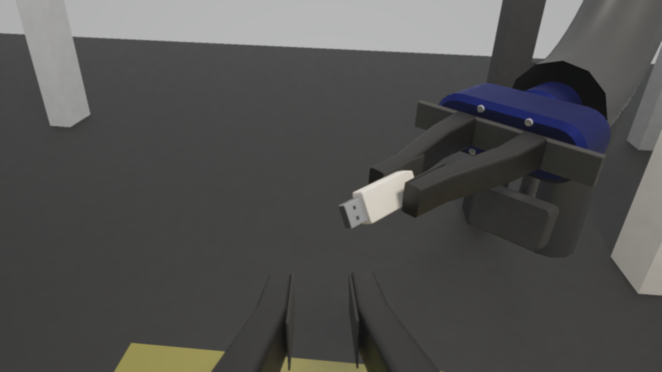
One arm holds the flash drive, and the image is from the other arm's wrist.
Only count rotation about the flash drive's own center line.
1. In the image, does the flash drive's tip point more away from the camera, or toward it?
Toward
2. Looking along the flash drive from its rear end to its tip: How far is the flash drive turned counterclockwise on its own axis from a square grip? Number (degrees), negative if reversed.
-28
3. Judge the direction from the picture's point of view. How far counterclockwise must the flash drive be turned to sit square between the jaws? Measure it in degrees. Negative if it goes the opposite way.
-28
